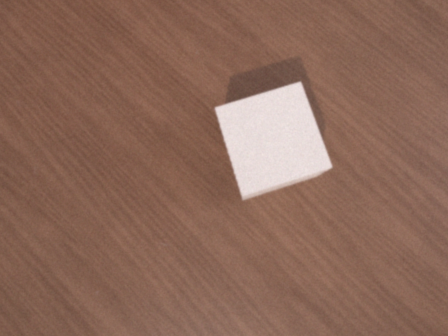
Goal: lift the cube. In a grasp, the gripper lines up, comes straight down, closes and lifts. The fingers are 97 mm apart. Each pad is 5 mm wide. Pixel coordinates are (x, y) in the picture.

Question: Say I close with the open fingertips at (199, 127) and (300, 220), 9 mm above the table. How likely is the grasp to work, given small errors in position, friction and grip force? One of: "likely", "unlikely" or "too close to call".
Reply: unlikely
